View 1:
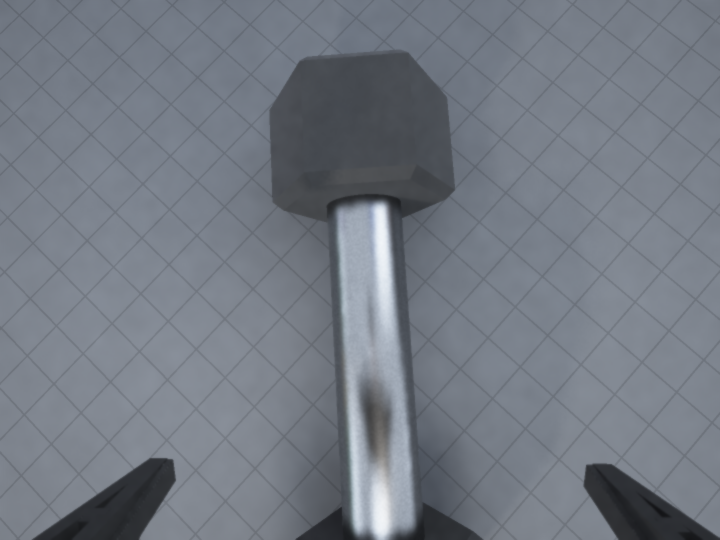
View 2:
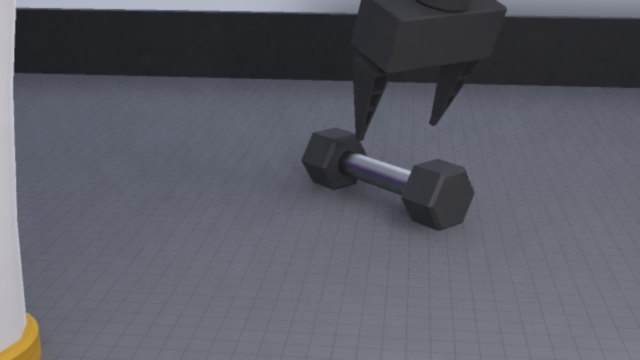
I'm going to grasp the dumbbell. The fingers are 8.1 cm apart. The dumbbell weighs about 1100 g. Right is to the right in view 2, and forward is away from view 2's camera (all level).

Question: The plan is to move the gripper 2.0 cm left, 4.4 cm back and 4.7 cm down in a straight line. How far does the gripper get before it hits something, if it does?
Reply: About 5.1 cm
